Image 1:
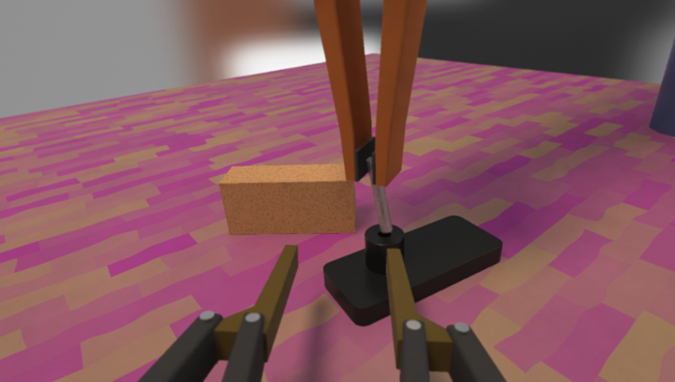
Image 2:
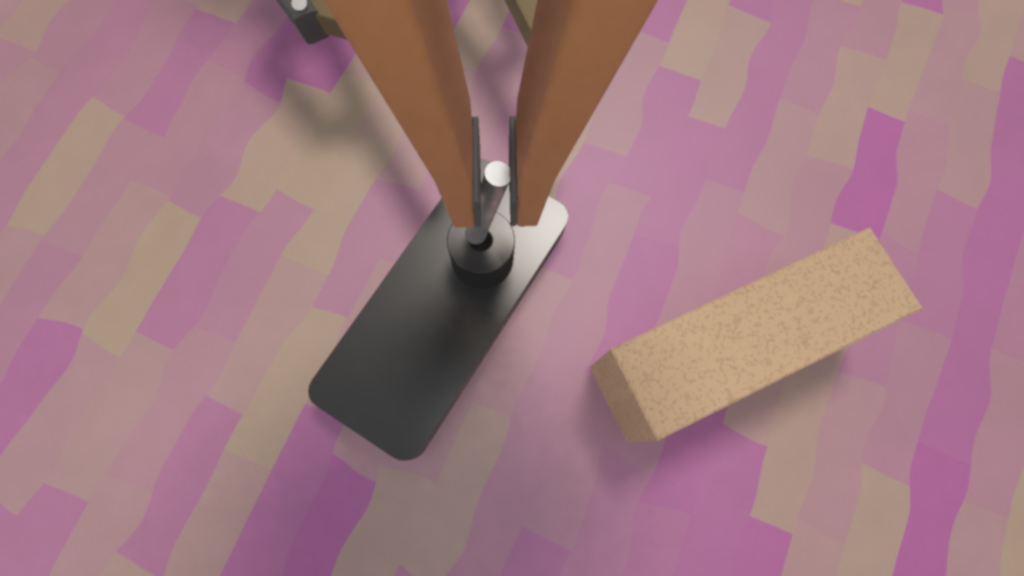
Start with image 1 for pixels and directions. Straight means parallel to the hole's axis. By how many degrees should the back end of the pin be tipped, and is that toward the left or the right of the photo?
10°, toward the right.
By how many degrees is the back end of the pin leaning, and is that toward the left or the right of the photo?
10°, toward the left.
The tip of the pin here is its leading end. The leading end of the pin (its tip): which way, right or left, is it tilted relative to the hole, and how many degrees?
Right, 10°
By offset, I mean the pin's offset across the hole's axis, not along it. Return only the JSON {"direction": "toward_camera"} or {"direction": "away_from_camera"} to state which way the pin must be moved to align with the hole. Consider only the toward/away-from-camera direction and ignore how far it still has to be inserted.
{"direction": "away_from_camera"}
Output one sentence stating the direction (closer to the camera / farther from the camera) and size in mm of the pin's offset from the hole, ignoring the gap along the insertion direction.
The pin is 1.3 mm closer to the camera.
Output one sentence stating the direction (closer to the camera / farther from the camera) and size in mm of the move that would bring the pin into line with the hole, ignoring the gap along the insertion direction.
Move it 1.3 mm farther from the camera.
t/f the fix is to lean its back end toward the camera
true
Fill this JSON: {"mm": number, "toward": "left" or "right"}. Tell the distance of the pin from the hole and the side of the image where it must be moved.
{"mm": 1.2, "toward": "left"}
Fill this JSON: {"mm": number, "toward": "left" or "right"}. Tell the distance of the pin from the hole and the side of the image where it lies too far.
{"mm": 1.2, "toward": "right"}
